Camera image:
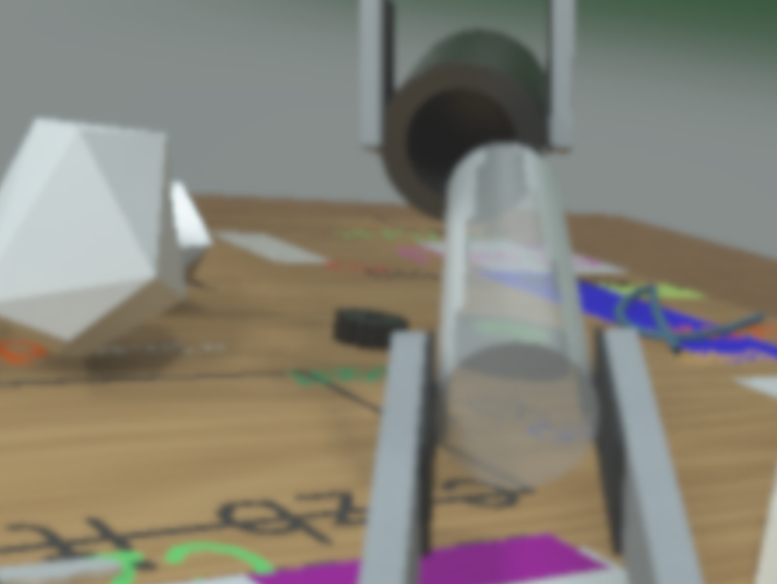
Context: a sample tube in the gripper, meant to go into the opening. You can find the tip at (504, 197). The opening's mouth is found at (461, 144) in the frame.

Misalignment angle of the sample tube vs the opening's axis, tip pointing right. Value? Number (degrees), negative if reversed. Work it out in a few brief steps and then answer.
Tip at (504, 197)
50 mm back along its center line: (509, 292)
If it were straight, that would be at (485, 274)
The difference has a component of 24.4 px right
At about 6.33 px/mm, that's 24.4 / 6.33 = 3.9 mm
Its rear end leans asin(3.9 / 50) = 4° that way, so its tip points left
=> -4
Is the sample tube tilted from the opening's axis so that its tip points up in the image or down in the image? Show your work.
Tip at (504, 197)
50 mm back along its center line: (509, 292)
If it were straight, that would be at (485, 274)
The difference has a component of 18.5 px down in the image
At about 6.06 px/mm, that's 18.5 / 6.06 = 3.1 mm
Its rear end leans asin(3.1 / 50) = 4° that way, so its tip points up in the image
=> up
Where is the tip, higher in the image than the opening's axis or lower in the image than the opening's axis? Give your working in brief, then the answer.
Tip at (504, 197), opening at (461, 144)
Gap along the axis ≈ 25.9 mm
Pushed straight in, it lands at (511, 167)
Its miss has a component of 22.1 px down in the image
Scale that way ≈ 4.79 px/mm
Offset = 22.1 / 4.79 = 4.6 mm
=> lower
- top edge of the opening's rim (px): (460, 87)
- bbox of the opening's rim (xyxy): [405, 88, 517, 199]
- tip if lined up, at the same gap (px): (449, 172)
